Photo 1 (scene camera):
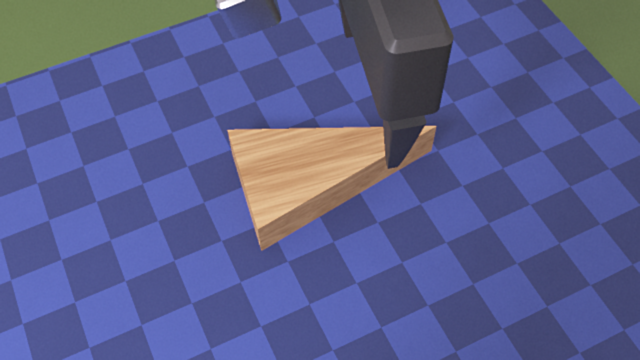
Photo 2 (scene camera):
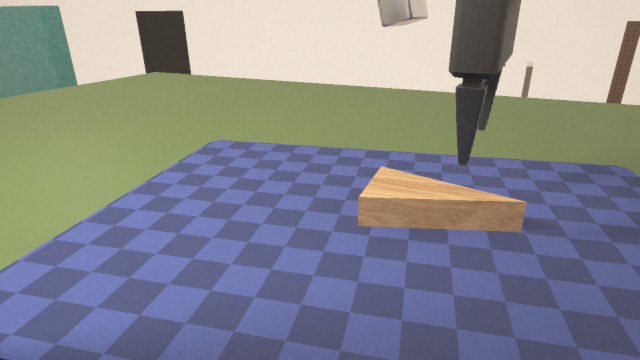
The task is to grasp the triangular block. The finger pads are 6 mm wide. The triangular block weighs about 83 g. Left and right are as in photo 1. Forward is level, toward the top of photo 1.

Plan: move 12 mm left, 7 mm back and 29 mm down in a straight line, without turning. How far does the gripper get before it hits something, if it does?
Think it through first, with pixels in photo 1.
Path of the gripper's tip: (369, 96) to (347, 134)
Height above the table: 69 mm to 41 mm
Nothing is in the way.
Answer: All the way
